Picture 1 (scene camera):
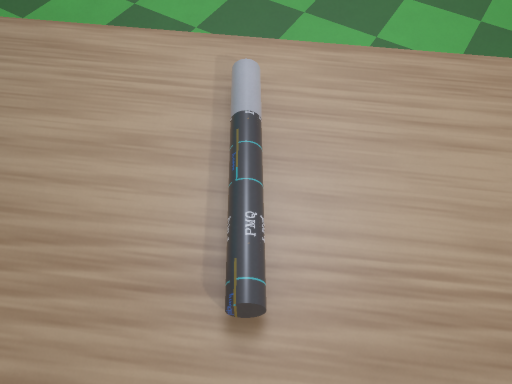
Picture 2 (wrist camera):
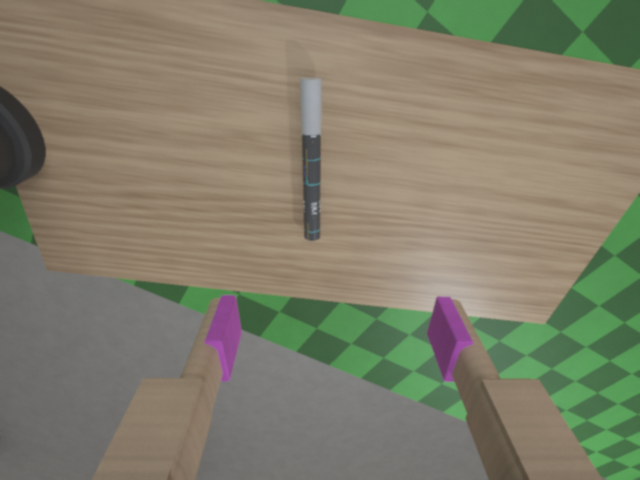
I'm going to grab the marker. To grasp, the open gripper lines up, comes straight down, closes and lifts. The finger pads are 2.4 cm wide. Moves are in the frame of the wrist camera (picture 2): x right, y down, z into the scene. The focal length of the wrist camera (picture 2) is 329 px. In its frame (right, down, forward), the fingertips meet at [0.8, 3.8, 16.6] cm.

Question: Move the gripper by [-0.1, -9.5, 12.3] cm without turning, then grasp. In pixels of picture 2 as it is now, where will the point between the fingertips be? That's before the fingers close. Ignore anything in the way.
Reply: [327, 174]

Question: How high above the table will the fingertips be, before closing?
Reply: 0.8 cm

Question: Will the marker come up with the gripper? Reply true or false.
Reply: true

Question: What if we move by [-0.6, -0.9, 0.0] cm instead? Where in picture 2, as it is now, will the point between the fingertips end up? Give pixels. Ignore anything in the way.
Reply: [323, 296]

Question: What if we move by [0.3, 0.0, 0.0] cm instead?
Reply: [340, 315]

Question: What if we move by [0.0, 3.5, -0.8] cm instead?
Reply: [336, 392]

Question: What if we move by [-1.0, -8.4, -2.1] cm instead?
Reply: [315, 135]

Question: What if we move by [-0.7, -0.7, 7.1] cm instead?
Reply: [321, 282]

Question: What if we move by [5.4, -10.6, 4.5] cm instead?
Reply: [416, 134]

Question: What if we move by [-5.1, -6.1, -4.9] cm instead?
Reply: [198, 174]

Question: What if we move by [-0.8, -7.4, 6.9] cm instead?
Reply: [319, 189]
